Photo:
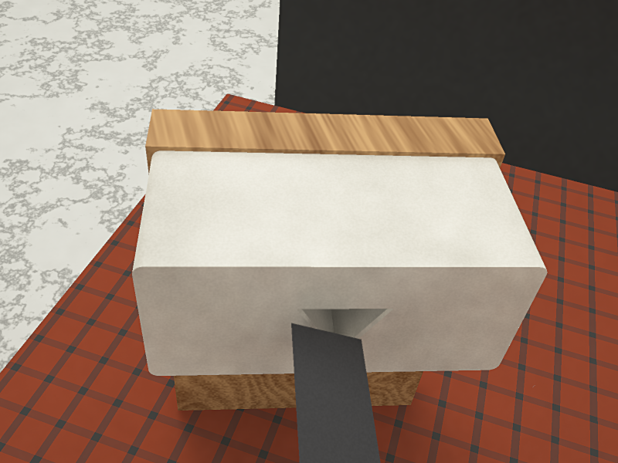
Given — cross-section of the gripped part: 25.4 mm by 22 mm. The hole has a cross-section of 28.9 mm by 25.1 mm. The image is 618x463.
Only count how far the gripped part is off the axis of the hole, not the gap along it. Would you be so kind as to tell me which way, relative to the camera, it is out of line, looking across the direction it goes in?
Toward the camera

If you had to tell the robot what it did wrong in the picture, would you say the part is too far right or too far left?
I'd say it's too far left.

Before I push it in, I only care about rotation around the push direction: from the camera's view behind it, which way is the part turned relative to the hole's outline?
Clockwise
